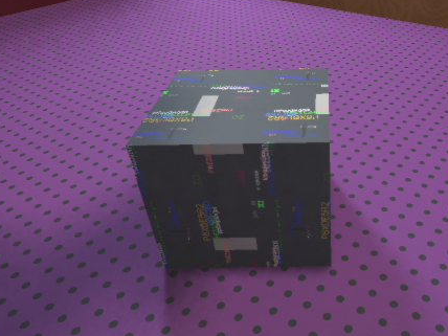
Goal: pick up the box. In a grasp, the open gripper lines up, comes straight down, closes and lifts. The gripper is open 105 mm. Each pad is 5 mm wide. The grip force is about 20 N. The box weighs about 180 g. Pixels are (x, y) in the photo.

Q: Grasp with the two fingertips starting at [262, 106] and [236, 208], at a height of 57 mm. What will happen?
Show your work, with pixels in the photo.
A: Way in: clear.
The fingers overlap it by 29 mm from their tips.
Width at the pads: 87 mm
Once gripped, the pads press on it head-on.
Weight: about 180 g
Center of mass: [250, 163], 4 mm horizontally from the middle of where it's gripped
The pads can hold that.
Answer: It's held firmly, and lifts cleanly.
